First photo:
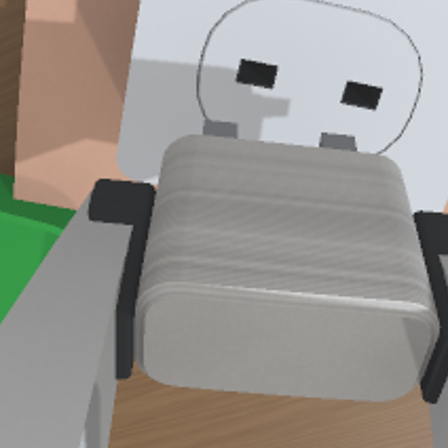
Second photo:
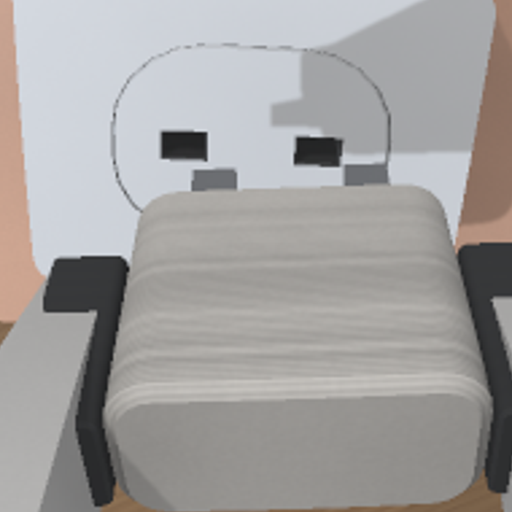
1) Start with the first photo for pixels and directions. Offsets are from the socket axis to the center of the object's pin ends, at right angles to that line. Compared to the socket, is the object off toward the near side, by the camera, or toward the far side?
Toward the far side, 2.3 mm.
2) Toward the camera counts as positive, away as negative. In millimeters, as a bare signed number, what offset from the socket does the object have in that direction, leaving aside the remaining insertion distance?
-2.3
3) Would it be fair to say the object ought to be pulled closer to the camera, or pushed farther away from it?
pulled
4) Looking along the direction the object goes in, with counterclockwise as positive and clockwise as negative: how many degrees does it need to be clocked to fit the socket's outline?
-5°
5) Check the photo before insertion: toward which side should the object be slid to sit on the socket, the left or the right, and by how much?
The right, 6.9 mm
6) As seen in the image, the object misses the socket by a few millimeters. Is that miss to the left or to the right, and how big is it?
To the left, 6.9 mm
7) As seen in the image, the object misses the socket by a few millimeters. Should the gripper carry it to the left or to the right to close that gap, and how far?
To the right, 6.9 mm
